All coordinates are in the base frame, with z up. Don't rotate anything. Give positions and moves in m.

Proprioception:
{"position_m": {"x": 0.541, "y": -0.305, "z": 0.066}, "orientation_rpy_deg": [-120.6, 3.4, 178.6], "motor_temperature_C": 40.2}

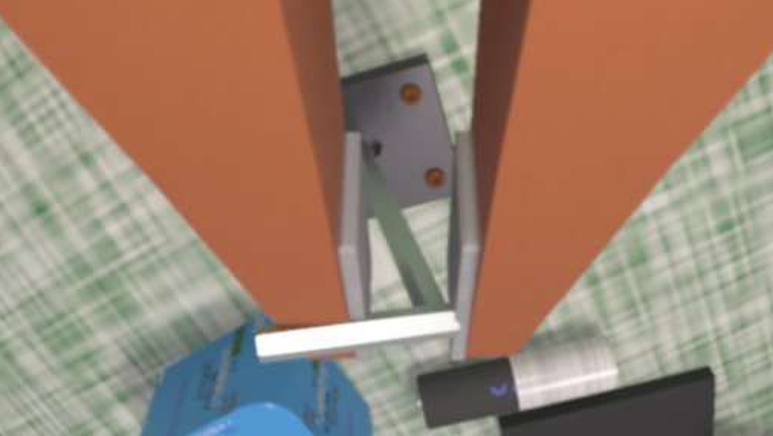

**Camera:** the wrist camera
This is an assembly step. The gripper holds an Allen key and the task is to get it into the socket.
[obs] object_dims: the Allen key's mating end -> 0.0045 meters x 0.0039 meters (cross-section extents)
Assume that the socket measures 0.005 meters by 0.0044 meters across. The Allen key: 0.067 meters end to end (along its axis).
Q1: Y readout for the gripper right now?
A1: -0.305 m

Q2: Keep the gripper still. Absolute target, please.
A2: {"x": 0.541, "y": -0.305, "z": 0.066}
